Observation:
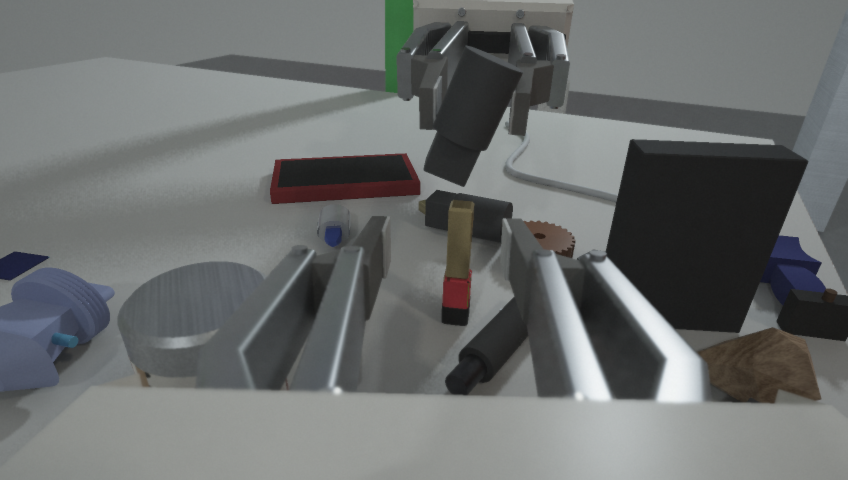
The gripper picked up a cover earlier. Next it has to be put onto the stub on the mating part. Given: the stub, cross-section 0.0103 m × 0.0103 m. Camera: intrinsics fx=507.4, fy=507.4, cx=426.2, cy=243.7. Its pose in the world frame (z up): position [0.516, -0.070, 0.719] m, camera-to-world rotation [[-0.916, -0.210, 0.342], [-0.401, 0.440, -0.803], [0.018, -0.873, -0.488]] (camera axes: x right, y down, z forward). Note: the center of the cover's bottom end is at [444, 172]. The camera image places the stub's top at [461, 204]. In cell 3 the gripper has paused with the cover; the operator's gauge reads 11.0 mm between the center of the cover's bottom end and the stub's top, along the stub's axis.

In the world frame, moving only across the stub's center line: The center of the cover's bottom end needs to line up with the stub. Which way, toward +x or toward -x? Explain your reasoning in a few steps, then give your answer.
Move to the right ≈ 8.1 mm, along [-0.94, -0.34, 0.00]
Move further from the camera ≈ -8.5 mm, along [0.34, -0.94, 0.00]
x: 8.1 × -0.94 + -8.5 × 0.34 = -10.5 mm
Final answer: -x

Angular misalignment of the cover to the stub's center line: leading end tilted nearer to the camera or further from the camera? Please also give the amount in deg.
nearer, 3°

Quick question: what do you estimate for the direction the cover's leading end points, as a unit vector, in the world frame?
[0.32, 0.17, -0.93]

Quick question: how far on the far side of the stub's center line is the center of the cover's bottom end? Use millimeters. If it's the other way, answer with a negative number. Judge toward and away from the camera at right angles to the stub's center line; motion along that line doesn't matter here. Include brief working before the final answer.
Leading end at [444, 172], stub at [461, 204]
Gap along the axis ≈ 11.0 mm
Pushed straight on, it lands at [443, 195]
Its miss has a component of 7.9 px further from the camera
Scale that way ≈ 0.93 px/mm
Offset = 7.9 / 0.93 = 8.5 mm
Final answer: 8.5

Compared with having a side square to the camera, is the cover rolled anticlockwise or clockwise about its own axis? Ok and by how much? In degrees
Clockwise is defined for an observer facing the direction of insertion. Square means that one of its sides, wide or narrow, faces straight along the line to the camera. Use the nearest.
anticlockwise, 6°

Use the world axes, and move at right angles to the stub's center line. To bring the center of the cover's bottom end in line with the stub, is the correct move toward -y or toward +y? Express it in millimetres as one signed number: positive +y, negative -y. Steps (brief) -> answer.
Move to the right ≈ 8.1 mm, along [-0.94, -0.34, 0.00]
Move further from the camera ≈ -8.5 mm, along [0.34, -0.94, 0.00]
y: 8.1 × -0.34 + -8.5 × -0.94 = 5.2 mm
Final answer: 5.2

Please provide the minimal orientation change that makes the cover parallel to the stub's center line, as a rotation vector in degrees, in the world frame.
[-10, 18, 0]

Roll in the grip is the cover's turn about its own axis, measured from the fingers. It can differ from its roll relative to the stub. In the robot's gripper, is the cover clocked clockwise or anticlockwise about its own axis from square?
anticlockwise

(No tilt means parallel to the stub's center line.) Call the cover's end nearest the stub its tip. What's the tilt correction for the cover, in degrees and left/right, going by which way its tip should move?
21° right

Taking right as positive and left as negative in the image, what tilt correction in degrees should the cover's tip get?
21°
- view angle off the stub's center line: 65°
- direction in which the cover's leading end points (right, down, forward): [-0.37, 0.82, 0.43]
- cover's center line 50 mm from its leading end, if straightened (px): [449, 50]
